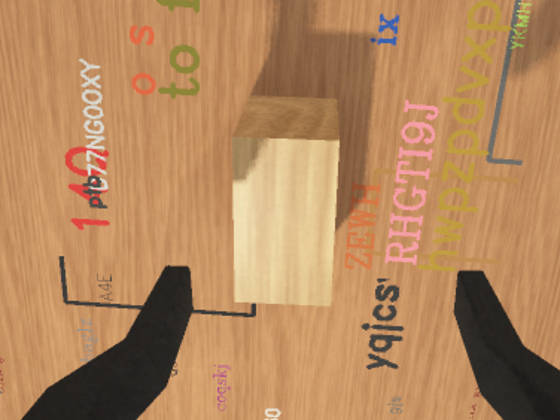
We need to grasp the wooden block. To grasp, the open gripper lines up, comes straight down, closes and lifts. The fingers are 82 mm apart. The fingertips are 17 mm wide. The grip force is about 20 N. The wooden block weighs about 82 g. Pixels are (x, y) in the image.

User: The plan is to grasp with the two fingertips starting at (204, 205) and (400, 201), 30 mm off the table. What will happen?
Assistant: It's held firmly, and lifts cleanly.
